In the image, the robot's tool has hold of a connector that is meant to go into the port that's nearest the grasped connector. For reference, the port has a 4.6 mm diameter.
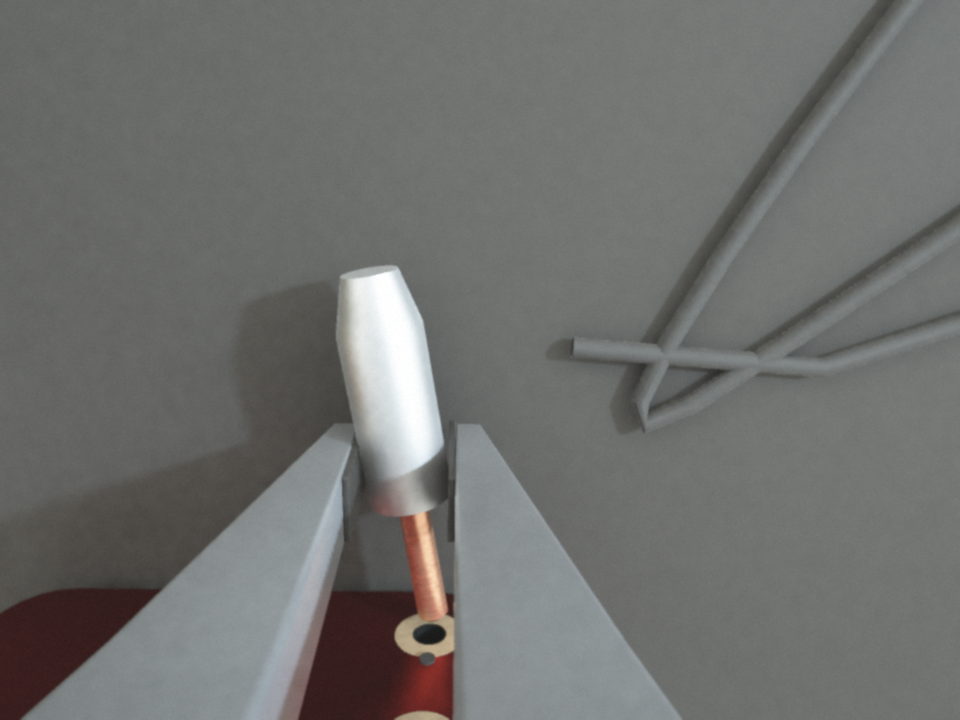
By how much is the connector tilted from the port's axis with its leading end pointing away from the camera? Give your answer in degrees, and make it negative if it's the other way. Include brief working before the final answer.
If it were straight, the connector would be seen about 54° from end-on
It's seen about 56° from end-on
Its tail end leans 56 - 54 = 2° further from the camera, so its leading end points nearer to the camera
Final answer: -2

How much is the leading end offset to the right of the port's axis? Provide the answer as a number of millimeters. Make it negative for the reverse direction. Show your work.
Leading end at (433, 615), port at (429, 634)
Gap along the axis ≈ 1.6 mm
Pushed straight in, it lands at (433, 625)
Its miss has a component of 4.3 px to the right
Scale that way ≈ 7.46 px/mm
Offset = 4.3 / 7.46 = 0.6 mm
Final answer: 0.6

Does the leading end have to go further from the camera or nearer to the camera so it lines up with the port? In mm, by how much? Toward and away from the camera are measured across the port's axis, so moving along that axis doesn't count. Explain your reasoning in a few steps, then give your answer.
Leading end at (433, 615), port at (429, 634)
Gap along the axis ≈ 1.6 mm
Pushed straight in, it lands at (433, 625)
Its miss has a component of 8.7 px further from the camera
Scale that way ≈ 4.74 px/mm
Offset = 8.7 / 4.74 = 1.8 mm
Final answer: nearer, 1.8 mm

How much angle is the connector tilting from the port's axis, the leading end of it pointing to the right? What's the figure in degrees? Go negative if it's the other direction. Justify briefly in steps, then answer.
Leading end at (433, 615)
30 mm back along its center line: (394, 408)
If it were straight, that would be at (433, 407)
The difference has a component of 39.2 px to the left
At about 8.1 px/mm, that's 39.2 / 8.1 = 4.8 mm
Its tail end leans asin(4.8 / 30) = 9° that way, so its leading end points to the right
Final answer: 9

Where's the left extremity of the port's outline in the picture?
(412, 634)

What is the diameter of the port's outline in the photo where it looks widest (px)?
34 px

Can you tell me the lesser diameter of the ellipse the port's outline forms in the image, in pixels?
22 px

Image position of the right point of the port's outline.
(446, 633)

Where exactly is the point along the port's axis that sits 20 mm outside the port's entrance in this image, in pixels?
(429, 499)

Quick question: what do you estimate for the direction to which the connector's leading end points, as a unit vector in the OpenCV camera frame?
[0.14, 0.95, 0.28]
